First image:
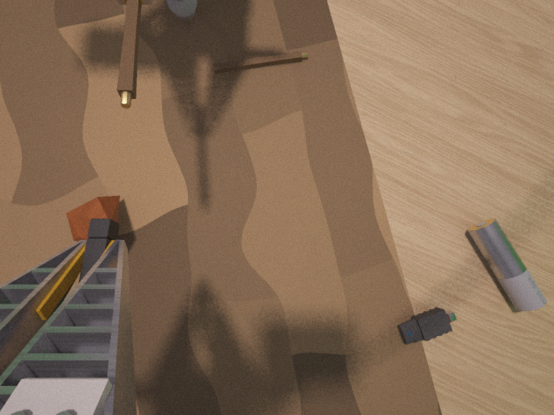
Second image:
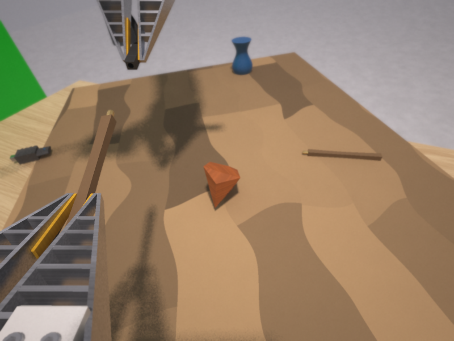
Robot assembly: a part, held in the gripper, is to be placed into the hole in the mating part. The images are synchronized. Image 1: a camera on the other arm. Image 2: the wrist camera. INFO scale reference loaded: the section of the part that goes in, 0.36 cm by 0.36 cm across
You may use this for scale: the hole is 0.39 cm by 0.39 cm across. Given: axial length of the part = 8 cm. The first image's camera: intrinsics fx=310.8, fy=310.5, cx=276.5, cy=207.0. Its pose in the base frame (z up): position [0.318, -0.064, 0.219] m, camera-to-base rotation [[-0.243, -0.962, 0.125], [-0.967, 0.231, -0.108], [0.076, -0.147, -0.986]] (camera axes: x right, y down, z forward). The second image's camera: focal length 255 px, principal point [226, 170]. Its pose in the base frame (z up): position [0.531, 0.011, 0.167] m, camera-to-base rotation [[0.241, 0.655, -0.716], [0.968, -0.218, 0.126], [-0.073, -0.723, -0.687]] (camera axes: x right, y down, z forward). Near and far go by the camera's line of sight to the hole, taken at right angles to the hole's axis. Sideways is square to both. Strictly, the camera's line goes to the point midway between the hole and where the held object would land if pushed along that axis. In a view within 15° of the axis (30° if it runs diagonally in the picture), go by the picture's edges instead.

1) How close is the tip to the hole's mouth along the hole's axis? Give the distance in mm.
48.6 mm
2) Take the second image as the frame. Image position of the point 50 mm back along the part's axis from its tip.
[89, 184]
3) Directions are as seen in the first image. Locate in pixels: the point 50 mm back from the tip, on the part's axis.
[133, 13]
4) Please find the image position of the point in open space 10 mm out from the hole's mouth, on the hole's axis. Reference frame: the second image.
[127, 73]
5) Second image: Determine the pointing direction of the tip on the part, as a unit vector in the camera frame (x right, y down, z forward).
[-0.07, -0.79, 0.60]
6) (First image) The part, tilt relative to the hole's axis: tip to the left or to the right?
Right
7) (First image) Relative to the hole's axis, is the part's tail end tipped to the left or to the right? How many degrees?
Left, 3.7°
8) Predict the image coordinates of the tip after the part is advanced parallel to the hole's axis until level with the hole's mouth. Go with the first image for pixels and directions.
[105, 220]
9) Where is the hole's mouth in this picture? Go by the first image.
[105, 220]
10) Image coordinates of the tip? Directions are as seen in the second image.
[111, 112]
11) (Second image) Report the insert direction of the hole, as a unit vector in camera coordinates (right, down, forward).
[0.00, -0.80, 0.61]
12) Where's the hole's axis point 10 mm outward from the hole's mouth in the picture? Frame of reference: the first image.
[110, 194]
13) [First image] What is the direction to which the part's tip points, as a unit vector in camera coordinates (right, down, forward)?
[0.08, 0.95, -0.30]
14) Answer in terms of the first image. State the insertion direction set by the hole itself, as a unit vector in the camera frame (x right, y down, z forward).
[0.00, 0.95, -0.30]
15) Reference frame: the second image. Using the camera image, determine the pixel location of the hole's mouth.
[130, 65]
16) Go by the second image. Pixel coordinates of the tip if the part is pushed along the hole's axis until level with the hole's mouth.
[130, 65]
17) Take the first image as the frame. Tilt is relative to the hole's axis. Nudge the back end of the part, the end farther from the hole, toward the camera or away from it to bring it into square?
Toward the camera
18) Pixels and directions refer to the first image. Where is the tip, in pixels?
[125, 106]
